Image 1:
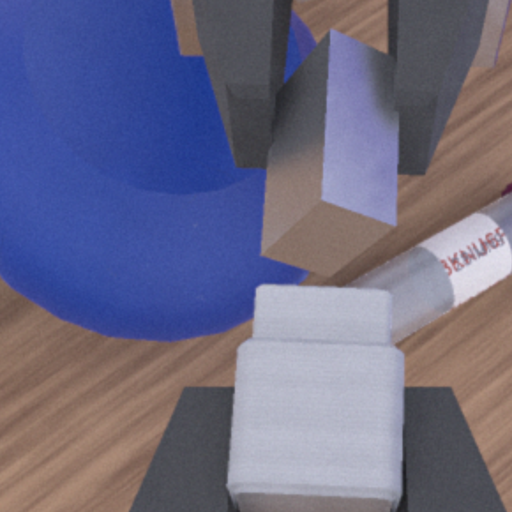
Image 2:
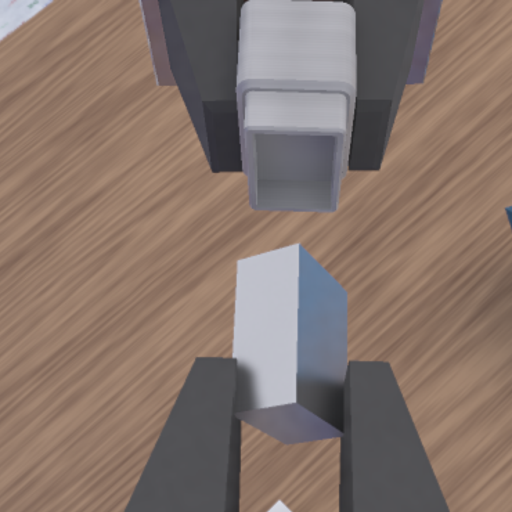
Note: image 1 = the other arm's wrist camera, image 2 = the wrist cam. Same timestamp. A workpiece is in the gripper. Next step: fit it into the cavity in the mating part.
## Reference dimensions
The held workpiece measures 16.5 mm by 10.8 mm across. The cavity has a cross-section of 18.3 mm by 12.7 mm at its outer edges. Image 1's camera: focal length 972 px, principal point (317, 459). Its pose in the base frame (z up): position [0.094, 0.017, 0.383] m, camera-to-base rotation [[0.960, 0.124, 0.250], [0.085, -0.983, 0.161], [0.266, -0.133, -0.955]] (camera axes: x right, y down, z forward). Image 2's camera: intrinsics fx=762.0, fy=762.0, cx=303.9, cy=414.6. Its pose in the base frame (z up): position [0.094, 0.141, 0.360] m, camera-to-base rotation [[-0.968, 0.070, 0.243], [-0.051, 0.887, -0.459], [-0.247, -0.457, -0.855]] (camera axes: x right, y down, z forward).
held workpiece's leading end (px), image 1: (325, 241)
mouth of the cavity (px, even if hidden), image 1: (323, 325)
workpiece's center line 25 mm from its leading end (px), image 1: (334, 80)
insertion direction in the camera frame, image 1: [-0.05, 0.96, -0.29]
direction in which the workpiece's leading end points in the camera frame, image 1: [-0.05, 0.95, -0.29]
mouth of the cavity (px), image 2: (294, 174)
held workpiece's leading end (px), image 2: (294, 276)
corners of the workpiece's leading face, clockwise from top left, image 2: (237, 260), (299, 243), (347, 291), (290, 305)
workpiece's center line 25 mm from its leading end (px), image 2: (290, 424)
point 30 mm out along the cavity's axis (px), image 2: (290, 346)
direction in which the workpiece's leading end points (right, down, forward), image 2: [0.02, -0.94, 0.33]
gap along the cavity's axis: 15 mm
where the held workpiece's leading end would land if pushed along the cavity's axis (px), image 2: (296, 198)
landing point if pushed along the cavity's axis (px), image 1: (320, 346)
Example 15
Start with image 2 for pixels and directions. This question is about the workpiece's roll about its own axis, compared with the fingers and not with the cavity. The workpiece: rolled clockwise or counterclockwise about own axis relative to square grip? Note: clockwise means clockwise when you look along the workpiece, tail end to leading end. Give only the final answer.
counterclockwise
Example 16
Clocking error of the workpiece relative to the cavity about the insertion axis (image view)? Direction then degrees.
CCW 29.7 deg
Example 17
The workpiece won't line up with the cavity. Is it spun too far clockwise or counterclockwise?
It's spun 29.7° too far counterclockwise.
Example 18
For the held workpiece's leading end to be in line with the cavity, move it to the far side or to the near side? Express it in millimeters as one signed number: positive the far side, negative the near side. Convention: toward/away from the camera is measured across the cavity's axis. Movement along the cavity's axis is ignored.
-6
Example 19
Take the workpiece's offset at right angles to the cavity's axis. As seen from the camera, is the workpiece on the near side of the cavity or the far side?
far
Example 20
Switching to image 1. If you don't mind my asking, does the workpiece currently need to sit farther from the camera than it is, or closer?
closer
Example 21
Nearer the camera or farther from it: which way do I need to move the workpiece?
Nearer the camera.
